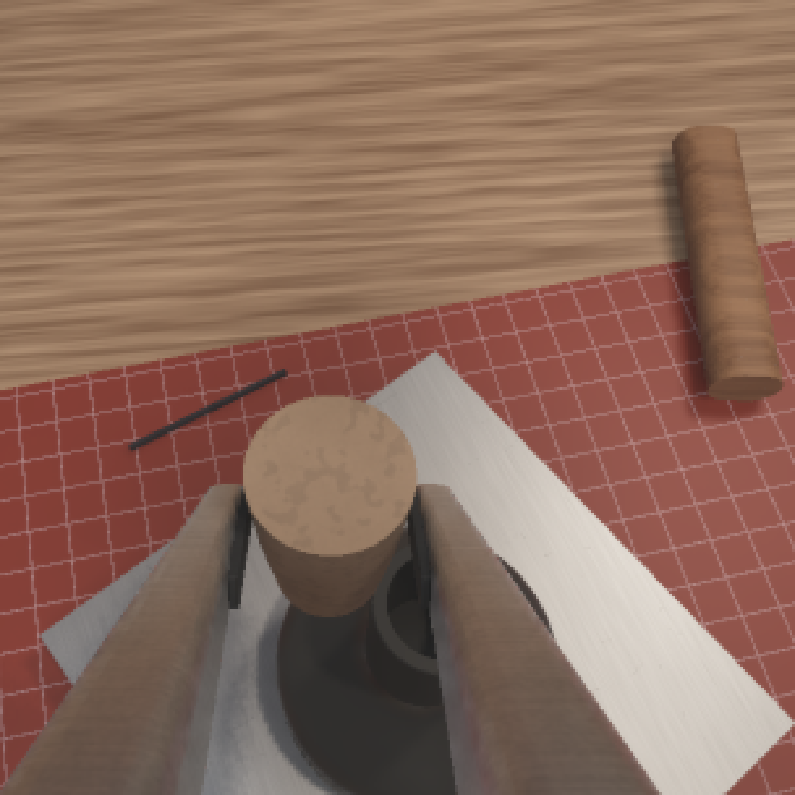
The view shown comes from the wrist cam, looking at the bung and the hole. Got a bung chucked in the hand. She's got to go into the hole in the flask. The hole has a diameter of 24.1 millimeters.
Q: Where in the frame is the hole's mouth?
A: (442, 603)

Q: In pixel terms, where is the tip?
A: (328, 563)

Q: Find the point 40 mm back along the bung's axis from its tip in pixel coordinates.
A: (329, 476)

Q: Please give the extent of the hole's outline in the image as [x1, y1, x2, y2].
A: [386, 550, 497, 659]

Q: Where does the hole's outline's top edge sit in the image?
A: (439, 550)

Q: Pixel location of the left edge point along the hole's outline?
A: (386, 604)

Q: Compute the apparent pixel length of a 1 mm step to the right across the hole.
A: 4.6

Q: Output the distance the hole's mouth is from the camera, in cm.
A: 20.4 cm

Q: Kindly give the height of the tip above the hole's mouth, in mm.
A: 35.2 mm

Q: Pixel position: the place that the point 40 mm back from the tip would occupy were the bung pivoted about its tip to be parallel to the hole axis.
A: (327, 480)

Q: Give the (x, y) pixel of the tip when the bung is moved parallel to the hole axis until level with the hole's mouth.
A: (328, 611)

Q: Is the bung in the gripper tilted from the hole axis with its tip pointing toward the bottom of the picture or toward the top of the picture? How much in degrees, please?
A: down, 1°

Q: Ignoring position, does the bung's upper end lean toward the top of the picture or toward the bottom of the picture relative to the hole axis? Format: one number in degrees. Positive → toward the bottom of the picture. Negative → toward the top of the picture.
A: -1

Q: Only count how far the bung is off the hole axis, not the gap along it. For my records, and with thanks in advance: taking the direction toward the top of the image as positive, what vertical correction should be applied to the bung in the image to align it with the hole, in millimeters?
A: +1.6 mm

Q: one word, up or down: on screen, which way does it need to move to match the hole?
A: up
